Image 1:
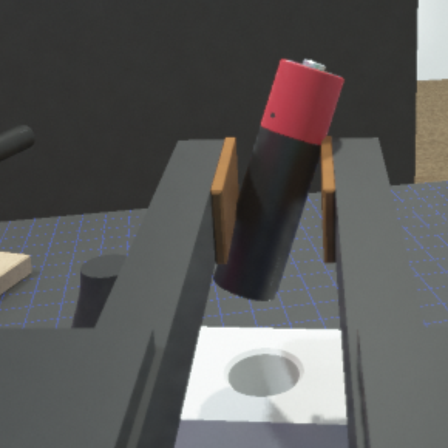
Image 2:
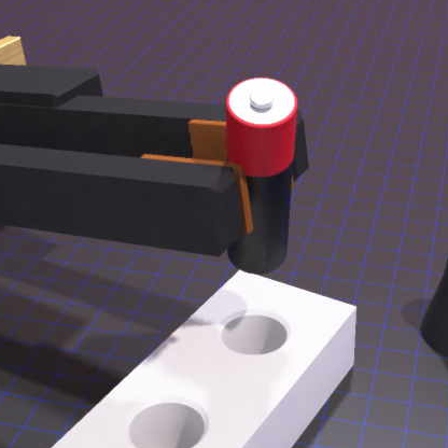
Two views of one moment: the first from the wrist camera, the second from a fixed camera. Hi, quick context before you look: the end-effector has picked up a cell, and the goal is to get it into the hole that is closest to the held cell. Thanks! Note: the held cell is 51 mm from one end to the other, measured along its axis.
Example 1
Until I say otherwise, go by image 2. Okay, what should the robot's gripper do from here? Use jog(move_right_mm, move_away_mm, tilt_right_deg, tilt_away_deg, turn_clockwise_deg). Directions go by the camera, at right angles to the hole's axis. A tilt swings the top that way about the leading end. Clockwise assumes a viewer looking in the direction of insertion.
jog(-0.8, -3.6, -1, 21, 0)
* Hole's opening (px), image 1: [263, 370]
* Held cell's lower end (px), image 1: [244, 288]
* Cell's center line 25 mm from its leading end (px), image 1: [278, 178]
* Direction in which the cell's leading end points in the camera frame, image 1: [-0.30, 0.95, 0.02]
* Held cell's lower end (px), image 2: [257, 250]
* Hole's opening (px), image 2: [254, 331]
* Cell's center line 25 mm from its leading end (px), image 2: [259, 182]
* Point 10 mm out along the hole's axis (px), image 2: [253, 297]
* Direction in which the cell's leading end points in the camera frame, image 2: [-0.02, 0.70, 0.72]
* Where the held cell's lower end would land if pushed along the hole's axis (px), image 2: [257, 322]
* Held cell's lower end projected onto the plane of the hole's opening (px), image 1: [247, 373]
